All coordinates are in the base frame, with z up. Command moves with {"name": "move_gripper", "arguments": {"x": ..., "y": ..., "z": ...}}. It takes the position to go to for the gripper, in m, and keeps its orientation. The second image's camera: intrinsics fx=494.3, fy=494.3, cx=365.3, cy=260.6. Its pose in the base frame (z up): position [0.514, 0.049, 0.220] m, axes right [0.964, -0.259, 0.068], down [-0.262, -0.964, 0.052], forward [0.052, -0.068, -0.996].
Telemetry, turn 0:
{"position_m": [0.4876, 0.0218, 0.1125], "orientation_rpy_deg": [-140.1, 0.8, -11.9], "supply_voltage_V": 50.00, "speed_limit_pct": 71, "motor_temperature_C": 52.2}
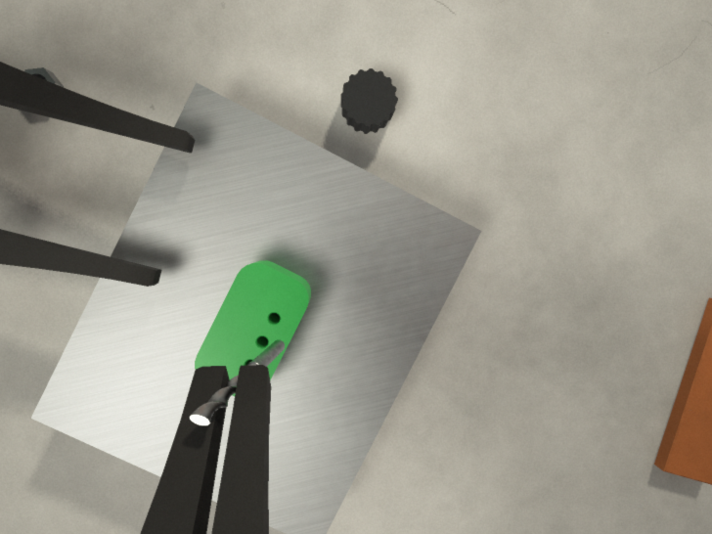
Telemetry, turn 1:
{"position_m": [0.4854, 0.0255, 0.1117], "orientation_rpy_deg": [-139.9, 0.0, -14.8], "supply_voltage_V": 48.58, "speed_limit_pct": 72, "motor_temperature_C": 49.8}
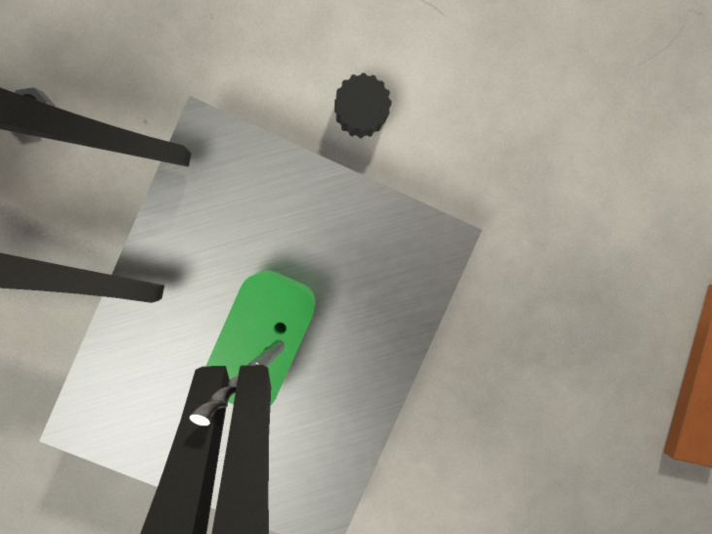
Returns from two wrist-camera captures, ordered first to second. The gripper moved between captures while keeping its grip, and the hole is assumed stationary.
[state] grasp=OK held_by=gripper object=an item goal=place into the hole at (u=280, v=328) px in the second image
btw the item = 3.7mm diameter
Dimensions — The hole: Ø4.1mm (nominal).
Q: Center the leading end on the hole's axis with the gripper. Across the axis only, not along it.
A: {"name": "move_gripper", "arguments": {"x": 0.4834, "y": 0.0265, "z": 0.1117}}
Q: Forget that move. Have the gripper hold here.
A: {"name": "move_gripper", "arguments": {"x": 0.4854, "y": 0.0255, "z": 0.1117}}
